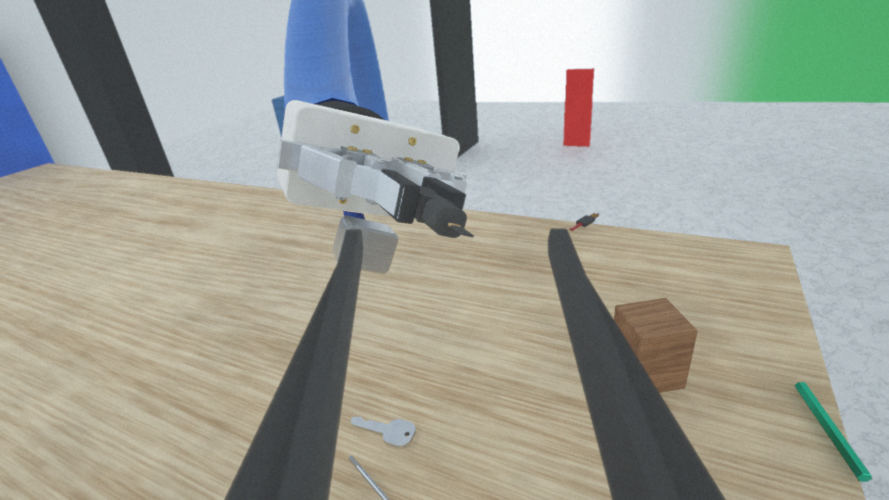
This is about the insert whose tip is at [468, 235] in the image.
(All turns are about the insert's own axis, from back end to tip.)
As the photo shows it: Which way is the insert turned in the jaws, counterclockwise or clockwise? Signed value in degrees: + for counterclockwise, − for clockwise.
-4
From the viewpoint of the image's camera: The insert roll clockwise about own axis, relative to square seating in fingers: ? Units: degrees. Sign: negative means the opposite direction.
4
